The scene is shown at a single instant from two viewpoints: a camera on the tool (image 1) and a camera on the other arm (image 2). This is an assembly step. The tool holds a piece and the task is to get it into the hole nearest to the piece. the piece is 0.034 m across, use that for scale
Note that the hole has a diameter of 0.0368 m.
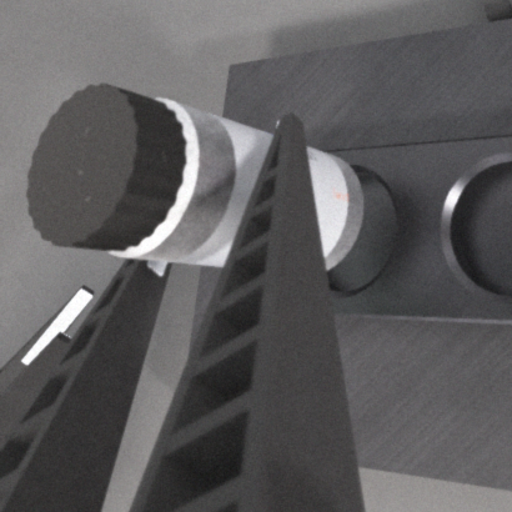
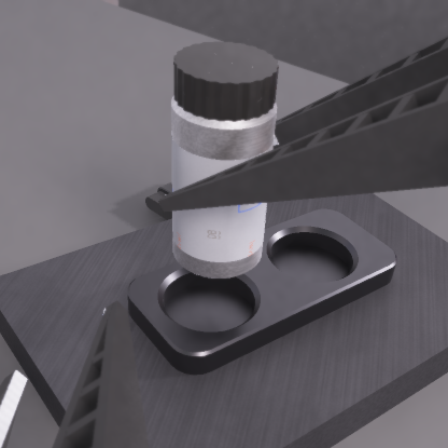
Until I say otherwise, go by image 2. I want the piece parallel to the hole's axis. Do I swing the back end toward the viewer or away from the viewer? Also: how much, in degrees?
Away, 1 degree
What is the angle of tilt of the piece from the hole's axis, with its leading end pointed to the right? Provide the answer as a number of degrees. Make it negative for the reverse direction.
1
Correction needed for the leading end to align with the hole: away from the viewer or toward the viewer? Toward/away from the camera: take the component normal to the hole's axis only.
Toward
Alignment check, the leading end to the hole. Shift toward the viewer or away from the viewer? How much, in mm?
Toward, 4.2 mm
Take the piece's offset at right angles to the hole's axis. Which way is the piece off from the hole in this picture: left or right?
right
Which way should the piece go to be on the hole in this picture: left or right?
left
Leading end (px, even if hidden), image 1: (318, 213)
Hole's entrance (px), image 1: (341, 229)
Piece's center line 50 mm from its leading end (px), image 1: (180, 183)
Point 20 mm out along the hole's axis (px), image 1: (301, 220)
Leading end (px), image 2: (217, 253)
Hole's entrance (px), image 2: (209, 295)
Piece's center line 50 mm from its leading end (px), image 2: (223, 135)
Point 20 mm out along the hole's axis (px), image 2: (211, 255)
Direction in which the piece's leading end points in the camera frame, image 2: [-0.07, 0.76, 0.65]
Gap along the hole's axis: 18.2 mm
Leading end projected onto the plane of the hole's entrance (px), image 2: (215, 289)
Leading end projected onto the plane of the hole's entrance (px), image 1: (353, 222)
